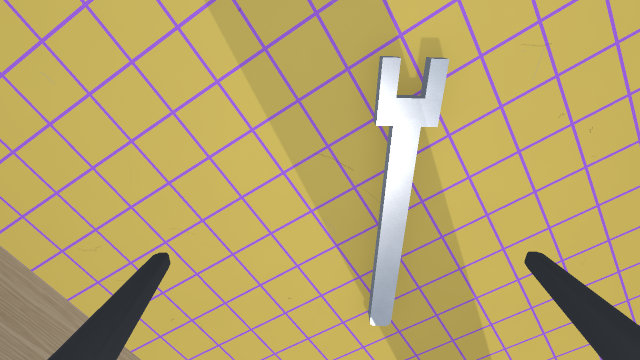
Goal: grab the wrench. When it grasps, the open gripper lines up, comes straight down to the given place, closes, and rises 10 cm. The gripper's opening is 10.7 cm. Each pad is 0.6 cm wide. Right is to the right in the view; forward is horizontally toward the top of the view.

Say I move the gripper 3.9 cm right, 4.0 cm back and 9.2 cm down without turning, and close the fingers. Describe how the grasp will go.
The fingers miss it, and close on air.

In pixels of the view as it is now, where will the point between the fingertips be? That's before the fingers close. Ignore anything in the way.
(397, 216)

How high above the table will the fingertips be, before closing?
1.2 cm
